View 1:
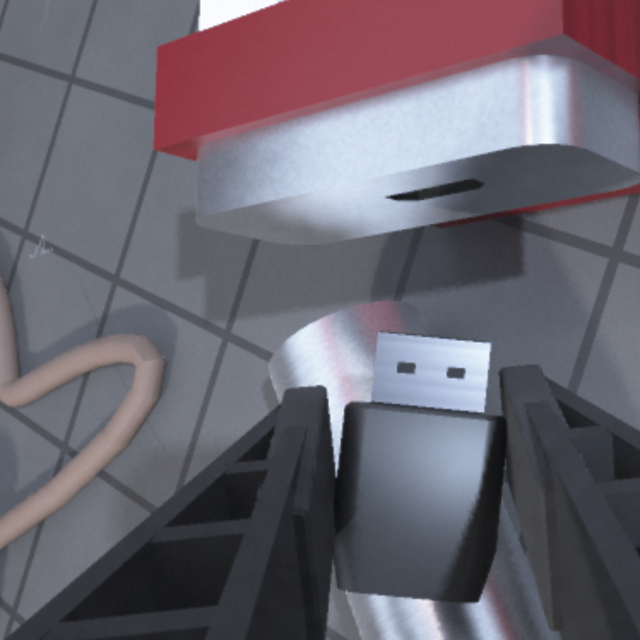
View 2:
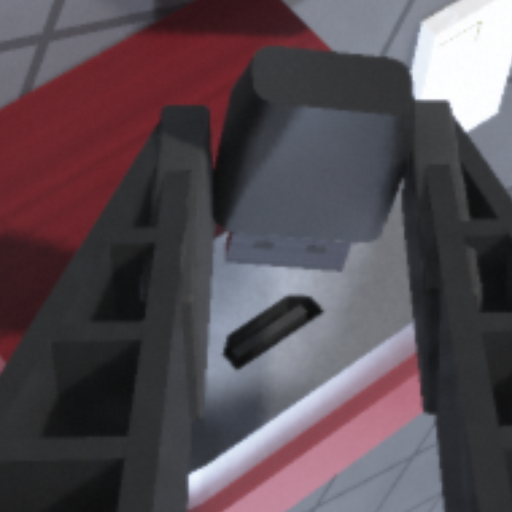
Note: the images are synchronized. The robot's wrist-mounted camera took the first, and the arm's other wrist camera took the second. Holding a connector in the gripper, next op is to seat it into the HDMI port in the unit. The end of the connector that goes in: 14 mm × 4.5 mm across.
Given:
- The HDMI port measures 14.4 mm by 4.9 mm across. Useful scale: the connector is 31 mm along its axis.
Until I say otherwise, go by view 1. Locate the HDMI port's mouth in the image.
[437, 191]
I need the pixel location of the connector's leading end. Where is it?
[434, 336]
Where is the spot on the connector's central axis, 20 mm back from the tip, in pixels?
[418, 498]
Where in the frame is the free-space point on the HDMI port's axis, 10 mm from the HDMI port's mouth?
[439, 267]
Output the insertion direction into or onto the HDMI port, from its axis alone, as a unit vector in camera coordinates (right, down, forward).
[-0.02, -0.98, 0.21]
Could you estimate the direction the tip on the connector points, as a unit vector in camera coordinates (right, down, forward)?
[0.10, -0.99, 0.14]
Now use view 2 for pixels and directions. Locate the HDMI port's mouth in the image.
[269, 327]
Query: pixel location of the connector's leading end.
[283, 253]
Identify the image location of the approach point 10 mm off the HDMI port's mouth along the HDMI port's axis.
[273, 288]
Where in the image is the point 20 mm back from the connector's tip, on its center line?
[314, 147]
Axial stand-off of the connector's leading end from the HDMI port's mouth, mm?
19.0 mm
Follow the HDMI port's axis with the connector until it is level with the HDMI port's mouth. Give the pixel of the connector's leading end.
[275, 330]
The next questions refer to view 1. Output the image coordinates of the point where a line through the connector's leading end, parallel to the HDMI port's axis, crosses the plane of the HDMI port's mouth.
[432, 190]
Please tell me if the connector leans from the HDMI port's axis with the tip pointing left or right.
Right
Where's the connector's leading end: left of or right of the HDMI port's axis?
Left
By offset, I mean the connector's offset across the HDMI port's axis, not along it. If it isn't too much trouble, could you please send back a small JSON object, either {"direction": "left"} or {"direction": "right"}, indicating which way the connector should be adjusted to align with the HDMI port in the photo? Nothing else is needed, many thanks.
{"direction": "right"}
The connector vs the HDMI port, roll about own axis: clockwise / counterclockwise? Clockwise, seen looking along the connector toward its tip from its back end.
Clockwise
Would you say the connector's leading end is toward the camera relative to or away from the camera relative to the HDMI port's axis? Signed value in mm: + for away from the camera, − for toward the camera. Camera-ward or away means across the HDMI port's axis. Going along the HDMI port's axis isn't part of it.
-0.4
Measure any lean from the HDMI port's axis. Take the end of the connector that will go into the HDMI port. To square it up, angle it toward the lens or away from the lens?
Away from the lens
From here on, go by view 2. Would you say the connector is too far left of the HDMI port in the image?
No
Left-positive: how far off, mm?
-0.8 mm
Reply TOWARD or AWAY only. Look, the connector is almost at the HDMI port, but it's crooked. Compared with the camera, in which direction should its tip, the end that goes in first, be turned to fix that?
AWAY
